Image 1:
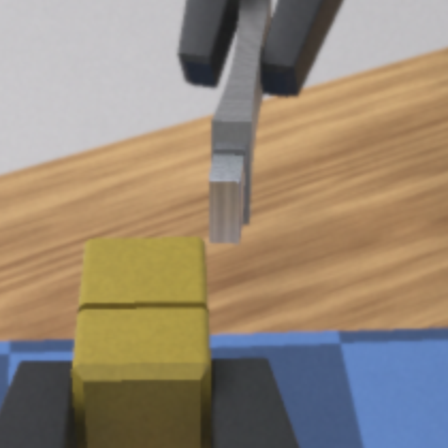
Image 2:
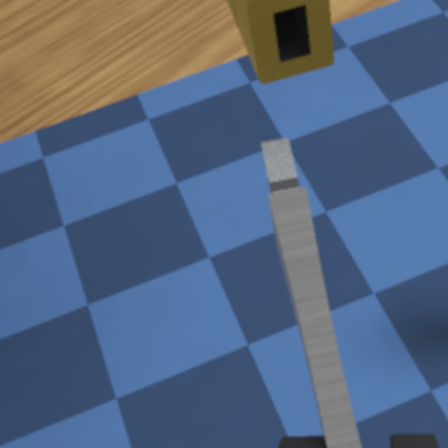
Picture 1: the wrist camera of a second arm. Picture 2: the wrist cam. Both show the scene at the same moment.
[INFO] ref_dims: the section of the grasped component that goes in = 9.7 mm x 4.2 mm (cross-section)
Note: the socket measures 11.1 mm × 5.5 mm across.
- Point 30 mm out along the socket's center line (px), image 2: (352, 169)
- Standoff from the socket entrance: 23.1 mm
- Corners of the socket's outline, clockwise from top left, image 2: (272, 13), (305, 4), (311, 54), (280, 62)
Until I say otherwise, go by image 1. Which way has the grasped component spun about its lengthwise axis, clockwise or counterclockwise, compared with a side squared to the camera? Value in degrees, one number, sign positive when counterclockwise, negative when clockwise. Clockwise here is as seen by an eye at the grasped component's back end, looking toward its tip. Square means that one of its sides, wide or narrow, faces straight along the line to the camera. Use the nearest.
-9
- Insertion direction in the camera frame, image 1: [-0.01, 0.51, -0.86]
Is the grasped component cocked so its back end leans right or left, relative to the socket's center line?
Right
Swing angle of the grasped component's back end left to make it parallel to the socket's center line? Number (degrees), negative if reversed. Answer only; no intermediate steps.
7
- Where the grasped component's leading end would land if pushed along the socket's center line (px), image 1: (231, 314)
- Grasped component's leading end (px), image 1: (223, 212)
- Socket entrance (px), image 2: (292, 34)
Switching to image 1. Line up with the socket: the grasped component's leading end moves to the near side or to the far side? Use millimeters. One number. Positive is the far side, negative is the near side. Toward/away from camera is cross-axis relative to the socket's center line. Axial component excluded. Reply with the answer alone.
-1.3
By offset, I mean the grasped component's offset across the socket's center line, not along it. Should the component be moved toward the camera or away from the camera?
toward the camera
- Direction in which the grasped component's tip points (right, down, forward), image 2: [-0.22, -0.87, 0.45]
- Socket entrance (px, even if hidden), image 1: (146, 307)
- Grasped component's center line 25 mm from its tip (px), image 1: (237, 134)
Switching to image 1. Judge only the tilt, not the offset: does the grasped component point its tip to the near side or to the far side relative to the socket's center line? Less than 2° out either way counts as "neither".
Near side
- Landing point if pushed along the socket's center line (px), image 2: (236, 55)
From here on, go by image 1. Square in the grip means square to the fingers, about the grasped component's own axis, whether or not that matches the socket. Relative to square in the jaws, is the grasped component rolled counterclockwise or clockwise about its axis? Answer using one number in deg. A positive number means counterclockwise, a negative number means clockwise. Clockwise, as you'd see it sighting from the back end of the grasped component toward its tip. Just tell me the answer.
-1
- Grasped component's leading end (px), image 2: (277, 158)
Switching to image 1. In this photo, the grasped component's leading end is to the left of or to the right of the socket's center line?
Right
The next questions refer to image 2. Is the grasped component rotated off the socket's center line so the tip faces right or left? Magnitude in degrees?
Right, 7°
